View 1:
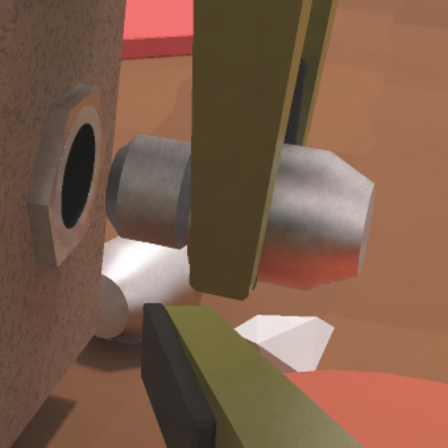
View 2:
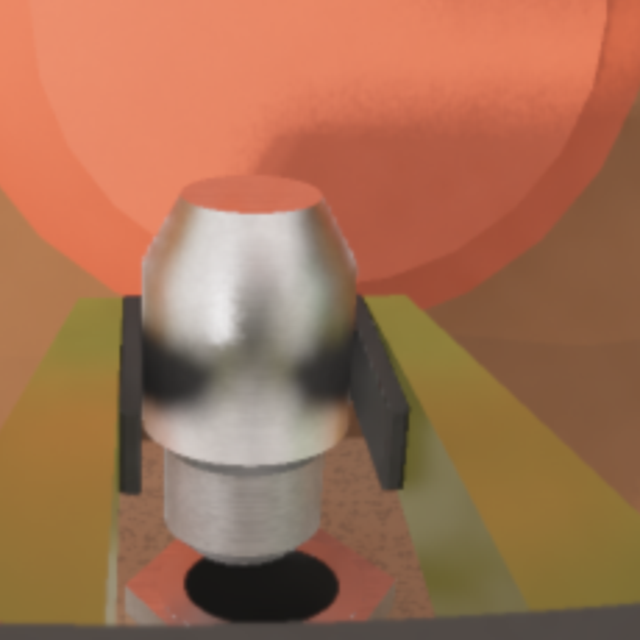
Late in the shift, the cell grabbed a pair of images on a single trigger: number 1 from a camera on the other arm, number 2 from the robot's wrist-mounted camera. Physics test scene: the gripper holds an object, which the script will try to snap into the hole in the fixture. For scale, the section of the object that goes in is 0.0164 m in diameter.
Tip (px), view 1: (116, 183)
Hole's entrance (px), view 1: (78, 176)
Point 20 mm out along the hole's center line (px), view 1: (205, 199)
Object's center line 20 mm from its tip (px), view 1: (244, 207)
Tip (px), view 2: (241, 536)
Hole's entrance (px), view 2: (261, 584)
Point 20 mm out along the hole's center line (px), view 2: (268, 417)
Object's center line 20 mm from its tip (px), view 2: (247, 364)
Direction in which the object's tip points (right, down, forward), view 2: [0.00, 0.97, 0.23]
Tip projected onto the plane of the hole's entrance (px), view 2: (240, 580)
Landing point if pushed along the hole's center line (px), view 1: (82, 176)
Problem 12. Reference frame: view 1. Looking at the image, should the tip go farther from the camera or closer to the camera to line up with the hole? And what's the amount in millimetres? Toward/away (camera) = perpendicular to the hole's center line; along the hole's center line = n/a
2.4 mm closer
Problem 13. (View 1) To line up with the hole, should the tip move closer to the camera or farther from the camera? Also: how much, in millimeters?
2.4 mm closer
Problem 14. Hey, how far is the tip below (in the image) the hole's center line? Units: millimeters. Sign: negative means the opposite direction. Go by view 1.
0.0
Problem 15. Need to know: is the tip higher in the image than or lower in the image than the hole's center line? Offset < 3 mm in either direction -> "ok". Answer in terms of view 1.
ok
